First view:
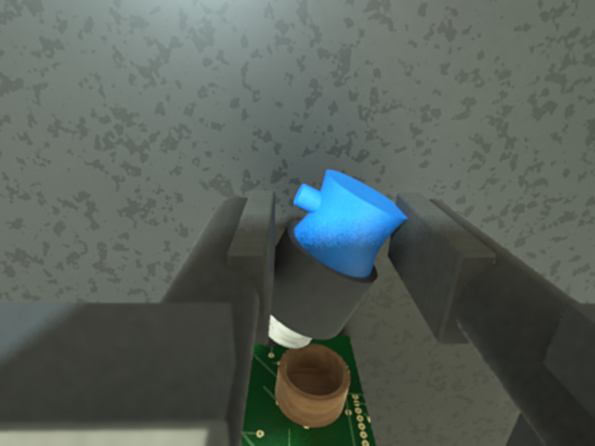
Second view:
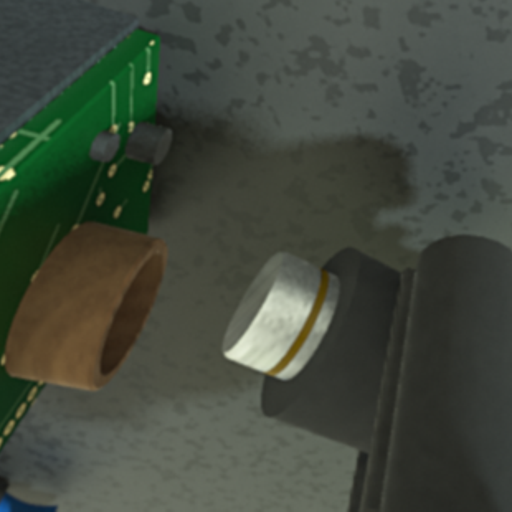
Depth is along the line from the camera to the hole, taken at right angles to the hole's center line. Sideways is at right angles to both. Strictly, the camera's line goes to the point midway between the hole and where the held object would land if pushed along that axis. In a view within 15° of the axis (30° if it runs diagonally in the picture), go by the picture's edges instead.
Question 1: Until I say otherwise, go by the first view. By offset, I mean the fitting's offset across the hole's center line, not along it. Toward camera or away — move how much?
3 mm away from the camera.

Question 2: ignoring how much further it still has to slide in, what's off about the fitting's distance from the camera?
it's too close

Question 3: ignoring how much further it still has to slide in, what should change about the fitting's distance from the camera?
make it farther

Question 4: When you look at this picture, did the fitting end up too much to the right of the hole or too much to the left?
left

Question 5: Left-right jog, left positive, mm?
-10 mm

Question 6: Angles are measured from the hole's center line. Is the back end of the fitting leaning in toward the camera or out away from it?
away

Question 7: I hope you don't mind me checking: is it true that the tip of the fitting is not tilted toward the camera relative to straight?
No

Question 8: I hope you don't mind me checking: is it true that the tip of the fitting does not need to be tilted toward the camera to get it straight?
Yes

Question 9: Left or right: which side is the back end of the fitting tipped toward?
Right
